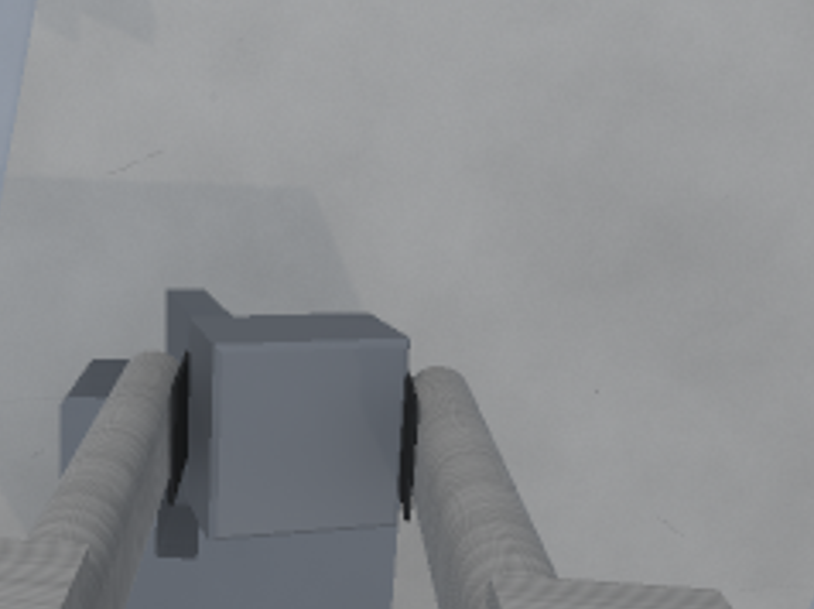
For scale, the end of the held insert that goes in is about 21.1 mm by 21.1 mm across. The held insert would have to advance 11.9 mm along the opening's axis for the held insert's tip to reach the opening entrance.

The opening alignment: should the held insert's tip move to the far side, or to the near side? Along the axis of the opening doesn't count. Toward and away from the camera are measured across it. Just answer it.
Far side

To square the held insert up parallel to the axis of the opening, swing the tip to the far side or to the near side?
Near side

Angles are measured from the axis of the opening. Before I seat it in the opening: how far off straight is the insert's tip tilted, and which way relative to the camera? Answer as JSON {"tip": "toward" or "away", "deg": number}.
{"tip": "away", "deg": 5.7}

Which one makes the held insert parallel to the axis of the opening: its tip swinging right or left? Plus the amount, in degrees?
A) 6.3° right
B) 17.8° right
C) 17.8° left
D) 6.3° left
B

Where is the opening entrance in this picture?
(208, 512)

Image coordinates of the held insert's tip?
(216, 338)

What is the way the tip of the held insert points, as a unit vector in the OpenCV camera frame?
[-0.23, -0.20, 0.95]

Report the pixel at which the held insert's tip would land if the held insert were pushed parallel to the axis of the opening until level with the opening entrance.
(221, 323)

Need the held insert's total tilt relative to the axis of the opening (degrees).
18.7°

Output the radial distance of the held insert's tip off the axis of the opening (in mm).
44 mm
